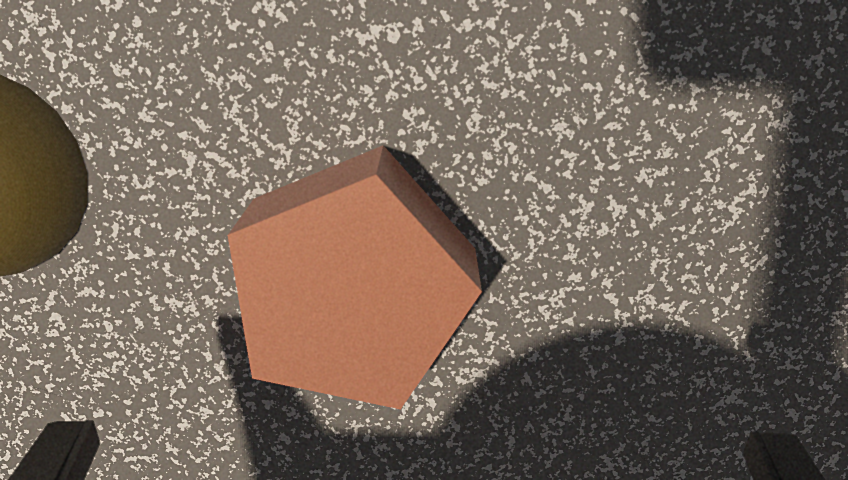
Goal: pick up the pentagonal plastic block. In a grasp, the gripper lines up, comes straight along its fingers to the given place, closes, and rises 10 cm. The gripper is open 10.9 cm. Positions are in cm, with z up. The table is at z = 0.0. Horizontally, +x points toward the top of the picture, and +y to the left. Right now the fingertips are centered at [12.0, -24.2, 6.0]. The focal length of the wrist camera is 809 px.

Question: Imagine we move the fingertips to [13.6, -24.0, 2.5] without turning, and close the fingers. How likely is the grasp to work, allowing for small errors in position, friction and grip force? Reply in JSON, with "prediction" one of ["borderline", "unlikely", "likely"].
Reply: {"prediction": "borderline"}

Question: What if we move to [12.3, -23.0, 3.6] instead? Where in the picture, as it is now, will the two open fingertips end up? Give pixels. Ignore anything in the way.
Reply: [83, 351] and [643, 360]

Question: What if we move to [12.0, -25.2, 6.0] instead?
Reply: [159, 431] and [808, 441]

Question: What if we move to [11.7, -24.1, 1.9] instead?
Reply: [168, 337] and [671, 346]

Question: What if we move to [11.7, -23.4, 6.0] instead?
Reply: [54, 443] and [698, 454]

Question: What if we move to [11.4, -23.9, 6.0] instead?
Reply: [90, 462] and [728, 473]
